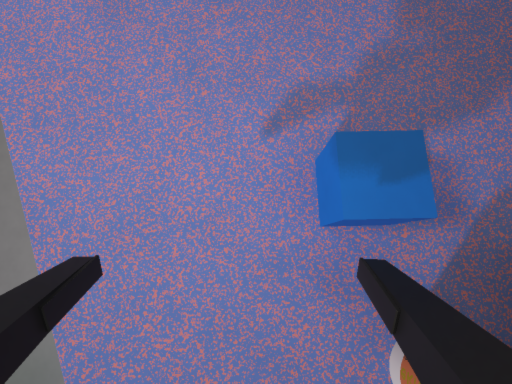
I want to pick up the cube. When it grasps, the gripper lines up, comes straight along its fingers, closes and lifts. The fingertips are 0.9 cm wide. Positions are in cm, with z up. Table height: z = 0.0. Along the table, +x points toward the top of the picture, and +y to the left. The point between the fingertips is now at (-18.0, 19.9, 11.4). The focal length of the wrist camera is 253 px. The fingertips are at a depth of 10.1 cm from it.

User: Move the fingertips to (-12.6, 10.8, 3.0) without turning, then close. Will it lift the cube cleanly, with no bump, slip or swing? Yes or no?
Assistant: Yes

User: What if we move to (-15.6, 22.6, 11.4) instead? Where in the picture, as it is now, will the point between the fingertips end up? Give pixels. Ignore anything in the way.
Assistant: (165, 205)

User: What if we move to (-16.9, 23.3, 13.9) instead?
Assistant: (115, 234)

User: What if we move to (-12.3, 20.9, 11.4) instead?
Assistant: (210, 131)

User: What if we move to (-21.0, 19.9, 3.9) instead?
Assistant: (239, 303)

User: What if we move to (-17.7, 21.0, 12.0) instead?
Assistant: (199, 259)

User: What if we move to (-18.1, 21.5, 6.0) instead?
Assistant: (212, 260)

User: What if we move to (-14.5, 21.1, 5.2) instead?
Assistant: (222, 203)

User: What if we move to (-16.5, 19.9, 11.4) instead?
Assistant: (230, 227)
